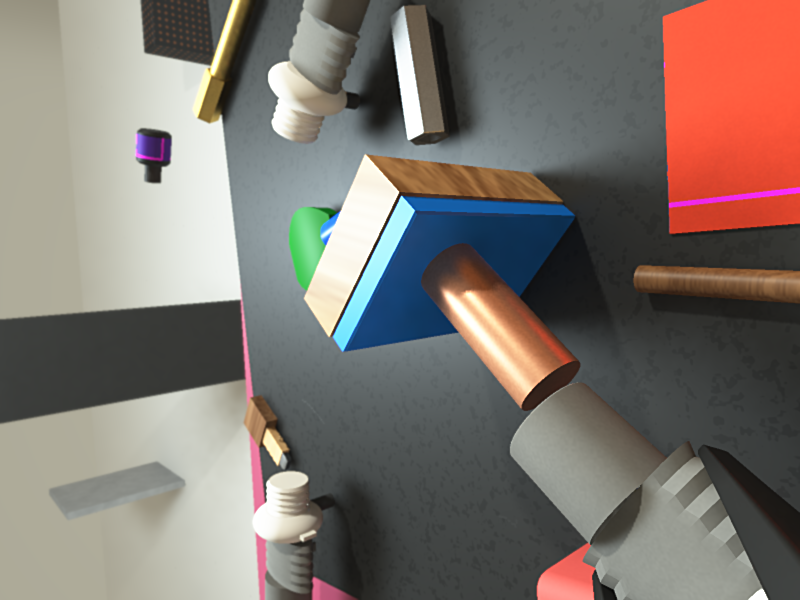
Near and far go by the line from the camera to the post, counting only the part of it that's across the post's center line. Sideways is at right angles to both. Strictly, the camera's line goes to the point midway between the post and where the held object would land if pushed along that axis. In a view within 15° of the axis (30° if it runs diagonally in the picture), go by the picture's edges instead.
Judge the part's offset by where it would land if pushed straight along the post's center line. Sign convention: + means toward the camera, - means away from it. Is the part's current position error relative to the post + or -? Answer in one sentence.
The error is +.
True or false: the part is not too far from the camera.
True
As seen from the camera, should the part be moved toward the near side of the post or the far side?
far
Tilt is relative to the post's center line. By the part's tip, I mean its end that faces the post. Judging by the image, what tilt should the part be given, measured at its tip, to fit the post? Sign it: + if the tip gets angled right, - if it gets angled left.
5°
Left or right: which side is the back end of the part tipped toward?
Right
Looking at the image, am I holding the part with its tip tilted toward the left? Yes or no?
Yes
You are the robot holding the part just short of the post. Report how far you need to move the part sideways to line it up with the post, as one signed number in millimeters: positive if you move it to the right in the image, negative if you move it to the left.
+5 mm
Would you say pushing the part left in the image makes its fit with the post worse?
Yes
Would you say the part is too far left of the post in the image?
Yes
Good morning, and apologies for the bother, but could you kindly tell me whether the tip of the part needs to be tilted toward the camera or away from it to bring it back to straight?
Toward
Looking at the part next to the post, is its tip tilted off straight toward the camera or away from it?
Its tip is tilted off away from the camera.
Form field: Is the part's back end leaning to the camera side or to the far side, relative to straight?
The back end leans 5° to the camera side.
